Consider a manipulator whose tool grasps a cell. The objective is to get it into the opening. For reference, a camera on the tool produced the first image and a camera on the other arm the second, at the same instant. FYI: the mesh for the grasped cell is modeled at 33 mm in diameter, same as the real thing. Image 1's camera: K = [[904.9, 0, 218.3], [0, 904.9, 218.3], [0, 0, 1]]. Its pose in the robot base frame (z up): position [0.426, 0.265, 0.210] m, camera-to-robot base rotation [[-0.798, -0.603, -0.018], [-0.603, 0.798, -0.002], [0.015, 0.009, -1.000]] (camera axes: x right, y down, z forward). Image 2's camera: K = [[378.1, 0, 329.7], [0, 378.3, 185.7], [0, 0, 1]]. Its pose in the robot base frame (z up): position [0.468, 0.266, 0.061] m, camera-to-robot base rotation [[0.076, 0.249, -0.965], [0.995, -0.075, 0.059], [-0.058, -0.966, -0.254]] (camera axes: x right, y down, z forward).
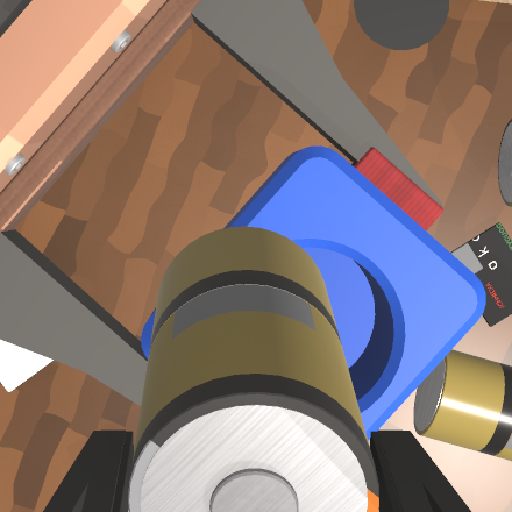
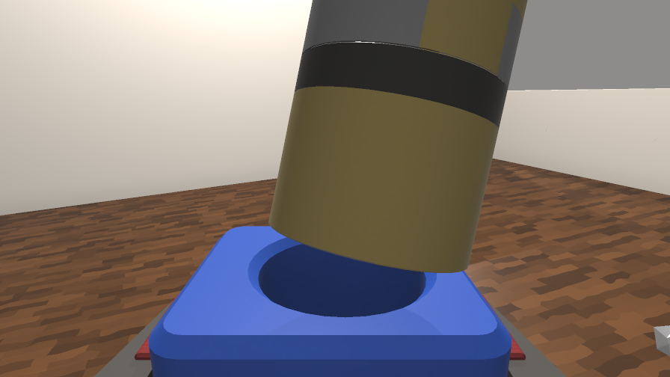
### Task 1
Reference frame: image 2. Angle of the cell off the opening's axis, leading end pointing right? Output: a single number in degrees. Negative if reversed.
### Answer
-11
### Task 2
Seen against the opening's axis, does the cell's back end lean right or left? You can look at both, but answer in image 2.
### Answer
right
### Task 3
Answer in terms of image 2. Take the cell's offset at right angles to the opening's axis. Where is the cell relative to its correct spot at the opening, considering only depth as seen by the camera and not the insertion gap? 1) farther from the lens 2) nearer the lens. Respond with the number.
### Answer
2
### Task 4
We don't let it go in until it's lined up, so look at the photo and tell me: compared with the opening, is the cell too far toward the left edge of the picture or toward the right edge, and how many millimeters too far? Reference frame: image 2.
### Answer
Toward the right edge, 4.4 mm
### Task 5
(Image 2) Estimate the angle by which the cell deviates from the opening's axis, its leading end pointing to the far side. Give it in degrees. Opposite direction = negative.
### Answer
-13
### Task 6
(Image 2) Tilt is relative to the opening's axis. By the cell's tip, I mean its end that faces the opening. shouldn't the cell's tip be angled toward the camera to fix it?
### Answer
no
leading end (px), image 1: [242, 305]
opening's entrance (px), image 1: [309, 333]
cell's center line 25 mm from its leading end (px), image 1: [246, 368]
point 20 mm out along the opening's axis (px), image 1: [317, 353]
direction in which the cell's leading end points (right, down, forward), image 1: [0.00, -0.34, 0.94]
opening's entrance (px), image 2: [341, 263]
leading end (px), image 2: [365, 241]
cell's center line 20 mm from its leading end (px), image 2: [390, 124]
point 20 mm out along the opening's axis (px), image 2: [342, 172]
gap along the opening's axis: 11.5 mm
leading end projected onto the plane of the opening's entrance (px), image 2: [364, 302]
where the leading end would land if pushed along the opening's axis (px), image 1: [242, 297]
